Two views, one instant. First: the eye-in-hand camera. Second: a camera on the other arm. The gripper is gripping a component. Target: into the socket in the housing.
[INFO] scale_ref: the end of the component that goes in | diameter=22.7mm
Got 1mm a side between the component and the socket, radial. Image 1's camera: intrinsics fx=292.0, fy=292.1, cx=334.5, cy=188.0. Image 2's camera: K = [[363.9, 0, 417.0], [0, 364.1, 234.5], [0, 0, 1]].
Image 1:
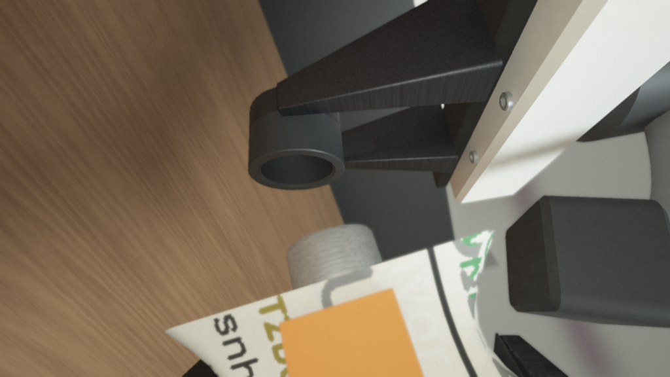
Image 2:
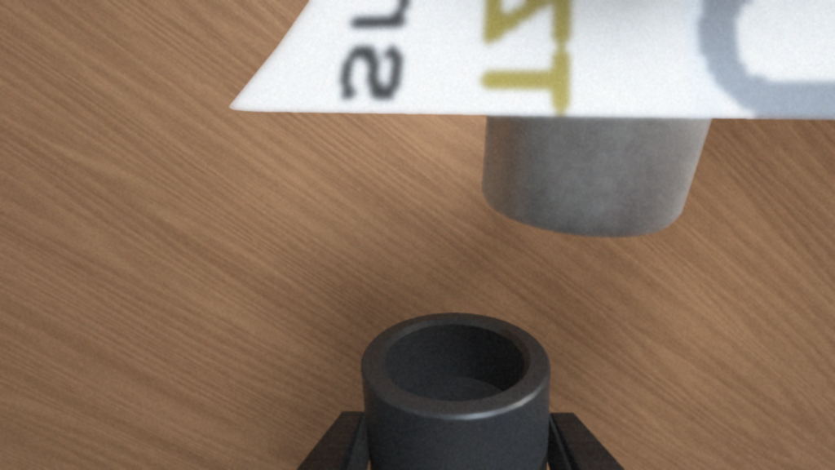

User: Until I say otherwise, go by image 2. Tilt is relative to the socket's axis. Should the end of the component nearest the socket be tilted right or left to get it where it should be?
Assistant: right
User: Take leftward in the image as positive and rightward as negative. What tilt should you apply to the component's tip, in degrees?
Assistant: -5°
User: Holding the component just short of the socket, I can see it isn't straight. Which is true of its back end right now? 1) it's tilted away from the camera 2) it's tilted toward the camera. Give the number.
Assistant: 2
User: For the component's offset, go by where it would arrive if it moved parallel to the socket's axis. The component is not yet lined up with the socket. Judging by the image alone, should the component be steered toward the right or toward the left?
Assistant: Toward the left
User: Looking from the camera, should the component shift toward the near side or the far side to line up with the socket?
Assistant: Far side
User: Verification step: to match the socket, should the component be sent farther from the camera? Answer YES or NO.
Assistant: YES
